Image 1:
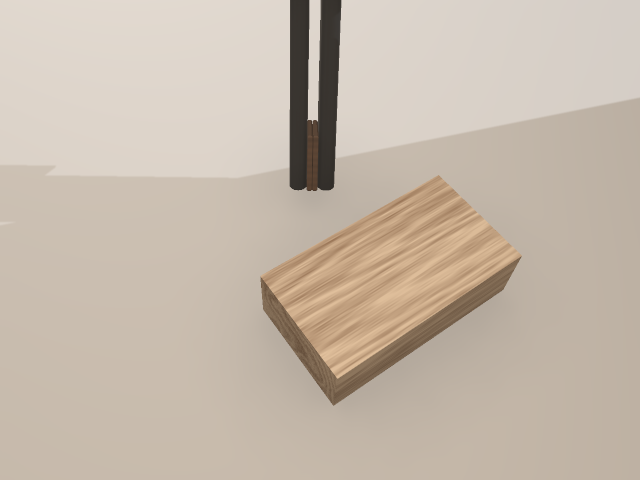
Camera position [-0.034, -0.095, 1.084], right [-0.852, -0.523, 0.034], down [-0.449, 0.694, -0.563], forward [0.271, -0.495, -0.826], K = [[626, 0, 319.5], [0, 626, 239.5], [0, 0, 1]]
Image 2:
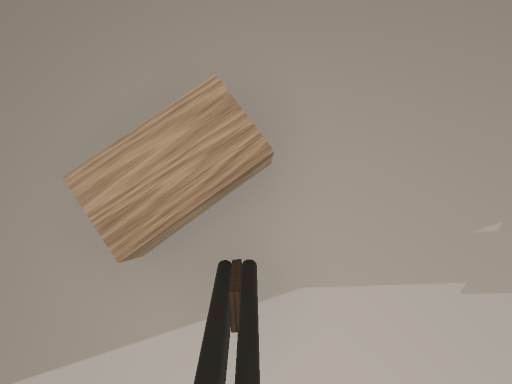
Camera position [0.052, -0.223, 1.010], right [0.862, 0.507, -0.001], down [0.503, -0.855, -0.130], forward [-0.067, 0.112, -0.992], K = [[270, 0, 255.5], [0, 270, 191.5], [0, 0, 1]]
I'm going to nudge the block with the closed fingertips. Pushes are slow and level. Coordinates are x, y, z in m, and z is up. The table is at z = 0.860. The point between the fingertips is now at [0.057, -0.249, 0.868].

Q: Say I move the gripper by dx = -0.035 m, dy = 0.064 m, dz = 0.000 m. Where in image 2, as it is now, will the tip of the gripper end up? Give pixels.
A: [243, 138]

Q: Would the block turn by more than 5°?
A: Yes.

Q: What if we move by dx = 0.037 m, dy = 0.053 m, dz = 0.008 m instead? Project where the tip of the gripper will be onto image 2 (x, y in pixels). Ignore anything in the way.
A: [355, 223]

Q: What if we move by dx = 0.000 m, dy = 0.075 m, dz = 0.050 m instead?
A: [336, 116]
